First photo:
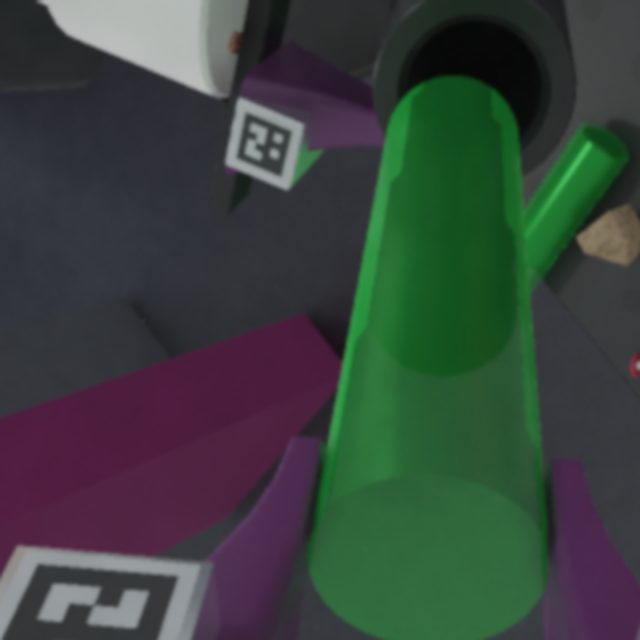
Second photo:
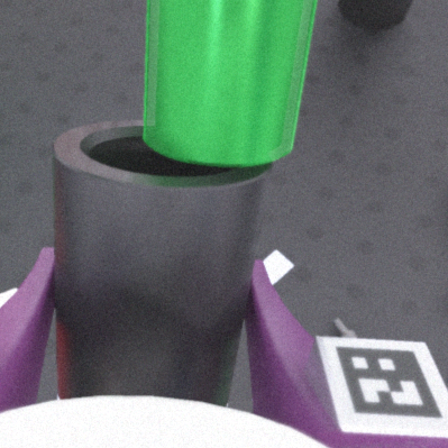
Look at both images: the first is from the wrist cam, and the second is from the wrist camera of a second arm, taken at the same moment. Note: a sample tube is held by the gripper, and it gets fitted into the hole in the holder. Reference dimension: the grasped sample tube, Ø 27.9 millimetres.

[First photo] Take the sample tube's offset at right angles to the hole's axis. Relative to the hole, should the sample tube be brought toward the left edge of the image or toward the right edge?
It should be brought toward the right edge.

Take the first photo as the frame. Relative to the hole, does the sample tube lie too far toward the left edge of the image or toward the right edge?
It lies too far toward the left edge.

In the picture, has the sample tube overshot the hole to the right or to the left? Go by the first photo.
It has overshot to the left.

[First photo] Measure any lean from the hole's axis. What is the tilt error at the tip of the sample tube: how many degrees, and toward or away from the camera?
2.0° away from the camera

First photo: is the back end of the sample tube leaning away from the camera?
no

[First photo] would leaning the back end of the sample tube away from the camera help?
yes

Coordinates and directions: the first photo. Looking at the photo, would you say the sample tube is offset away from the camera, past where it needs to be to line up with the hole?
Yes
